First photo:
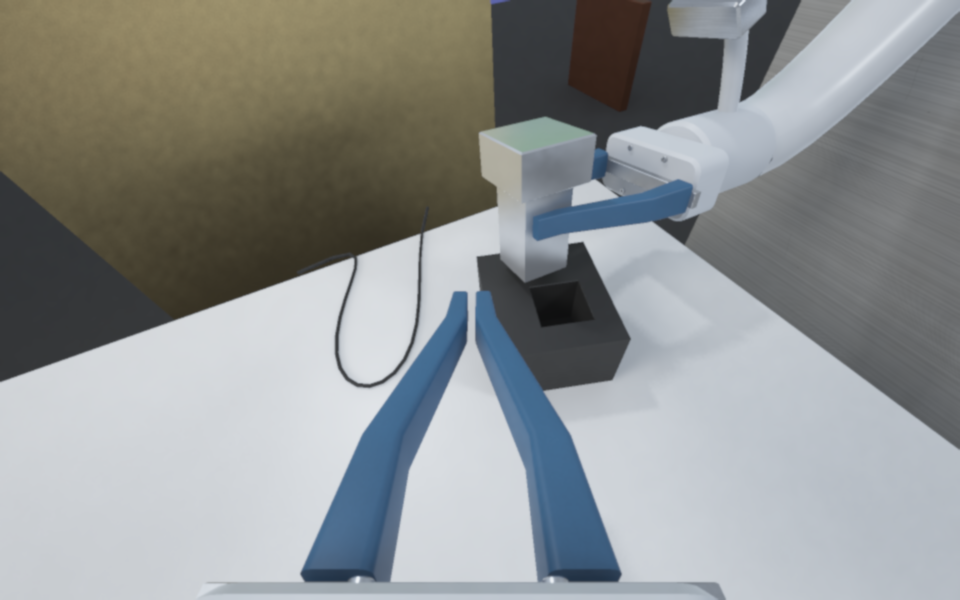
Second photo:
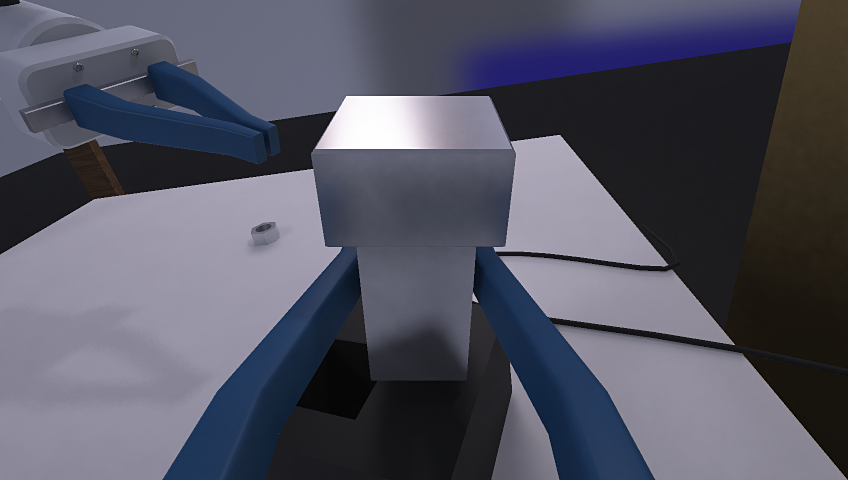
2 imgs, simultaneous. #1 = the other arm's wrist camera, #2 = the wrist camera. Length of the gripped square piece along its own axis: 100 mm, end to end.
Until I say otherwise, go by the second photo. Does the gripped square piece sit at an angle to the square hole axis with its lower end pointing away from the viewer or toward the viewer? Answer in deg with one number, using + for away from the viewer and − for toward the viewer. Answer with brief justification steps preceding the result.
Lower end at (419,346)
50 mm back along its center line: (418,251)
If it were straight, that would be at (398,248)
The difference has a component of 7.5 px toward the viewer
At about 1.39 px/mm, that's 7.5 / 1.39 = 5.4 mm
Its top leans asin(5.4 / 50) = 6° that way, so its lower end points away from the viewer
So: 6
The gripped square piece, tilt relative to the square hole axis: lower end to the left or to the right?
left
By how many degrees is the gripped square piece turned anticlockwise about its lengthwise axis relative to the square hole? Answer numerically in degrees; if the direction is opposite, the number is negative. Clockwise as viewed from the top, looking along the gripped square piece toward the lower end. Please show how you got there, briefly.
Across its lower end, its midline runs from (378,346) to (460,346)
Matched to the square hole, that would run from (382,335) to (458,357)
So it's rolled about 20° anticlockwise
So: 20
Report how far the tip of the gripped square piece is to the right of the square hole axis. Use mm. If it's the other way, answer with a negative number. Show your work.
Lower end at (419,346), square hole at (337,372)
Gap along the axis ≈ 9.4 mm
Pushed straight in, it lands at (423,361)
Its miss has a component of 85.0 px to the right
Scale that way ≈ 2.29 px/mm
Offset = 85.0 / 2.29 = 37.1 mm
So: 37.1
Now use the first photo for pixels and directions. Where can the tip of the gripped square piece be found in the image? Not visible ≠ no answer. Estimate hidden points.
(532,263)
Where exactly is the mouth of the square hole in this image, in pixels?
(560,302)
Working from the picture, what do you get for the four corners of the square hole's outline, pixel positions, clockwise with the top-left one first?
(529,287), (578,280), (594,319), (541,327)
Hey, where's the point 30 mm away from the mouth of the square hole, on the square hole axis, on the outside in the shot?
(565,275)
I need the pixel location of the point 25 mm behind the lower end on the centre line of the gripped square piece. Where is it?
(532,236)
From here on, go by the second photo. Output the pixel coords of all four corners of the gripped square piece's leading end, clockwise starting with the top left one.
(382,317), (458,317), (463,380), (374,380)
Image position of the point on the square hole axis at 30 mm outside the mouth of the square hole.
(319,321)
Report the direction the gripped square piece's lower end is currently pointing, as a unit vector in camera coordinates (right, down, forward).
[0.00, 0.84, 0.54]
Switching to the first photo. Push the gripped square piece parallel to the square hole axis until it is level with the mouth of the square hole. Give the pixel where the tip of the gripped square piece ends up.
(531,272)
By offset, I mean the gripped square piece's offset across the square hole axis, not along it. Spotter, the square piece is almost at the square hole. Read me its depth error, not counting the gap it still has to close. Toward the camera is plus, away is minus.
-29.6 mm
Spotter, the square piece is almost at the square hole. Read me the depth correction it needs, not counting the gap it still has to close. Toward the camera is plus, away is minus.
+29.6 mm
